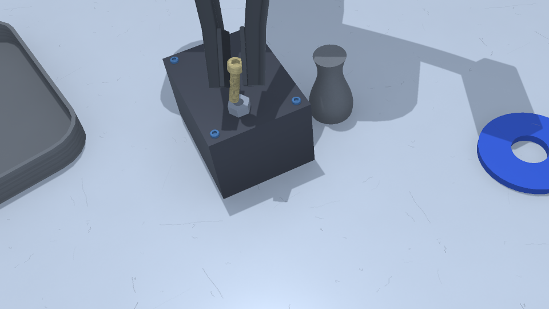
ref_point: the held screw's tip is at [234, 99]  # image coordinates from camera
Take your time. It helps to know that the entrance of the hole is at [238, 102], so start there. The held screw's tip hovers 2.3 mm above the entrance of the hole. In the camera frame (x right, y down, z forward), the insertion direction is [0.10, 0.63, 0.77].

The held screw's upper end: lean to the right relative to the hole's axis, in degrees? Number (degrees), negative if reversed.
10

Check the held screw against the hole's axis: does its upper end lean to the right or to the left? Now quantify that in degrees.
right, 10 degrees

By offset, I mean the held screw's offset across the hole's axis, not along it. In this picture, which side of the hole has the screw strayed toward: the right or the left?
It has strayed toward the left.
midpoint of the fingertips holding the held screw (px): [237, 86]
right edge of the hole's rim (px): [243, 101]
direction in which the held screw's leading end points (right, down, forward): [-0.08, 0.61, 0.79]
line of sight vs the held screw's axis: 43 degrees
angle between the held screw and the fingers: 48 degrees
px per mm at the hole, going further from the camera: 1.4
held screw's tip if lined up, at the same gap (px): [237, 98]
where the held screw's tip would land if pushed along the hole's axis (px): [234, 102]
